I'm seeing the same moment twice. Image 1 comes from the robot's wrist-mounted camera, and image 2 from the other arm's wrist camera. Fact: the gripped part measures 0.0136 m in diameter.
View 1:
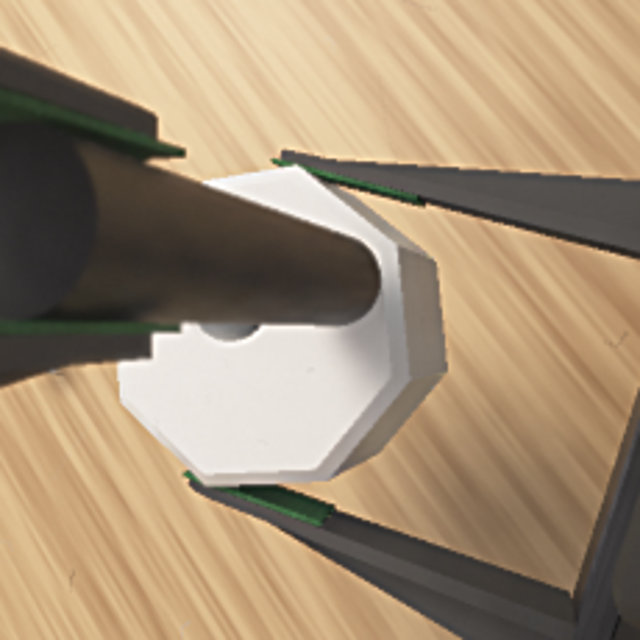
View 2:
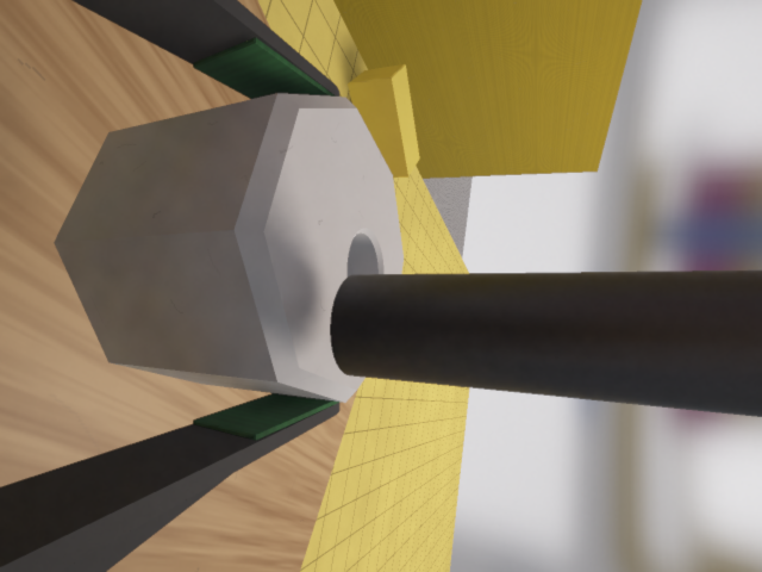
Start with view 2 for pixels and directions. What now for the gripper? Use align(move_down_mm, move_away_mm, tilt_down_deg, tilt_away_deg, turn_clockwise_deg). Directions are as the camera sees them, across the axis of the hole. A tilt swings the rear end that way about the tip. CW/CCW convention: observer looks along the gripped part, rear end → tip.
align(-8.2, 18.3, 0, 0, 0)
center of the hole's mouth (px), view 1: [227, 297]
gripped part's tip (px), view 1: [336, 280]
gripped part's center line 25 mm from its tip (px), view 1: [277, 269]
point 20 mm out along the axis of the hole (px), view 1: [172, 292]
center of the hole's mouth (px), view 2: [367, 272]
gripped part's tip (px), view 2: [355, 324]
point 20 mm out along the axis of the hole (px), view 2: [477, 270]
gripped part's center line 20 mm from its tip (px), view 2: [510, 331]
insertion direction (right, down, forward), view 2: [-0.92, 0.00, 0.39]
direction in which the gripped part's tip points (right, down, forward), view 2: [-0.92, 0.00, 0.39]
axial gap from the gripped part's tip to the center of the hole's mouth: 7 mm
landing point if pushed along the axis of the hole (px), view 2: [312, 322]
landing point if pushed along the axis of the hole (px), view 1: [348, 282]
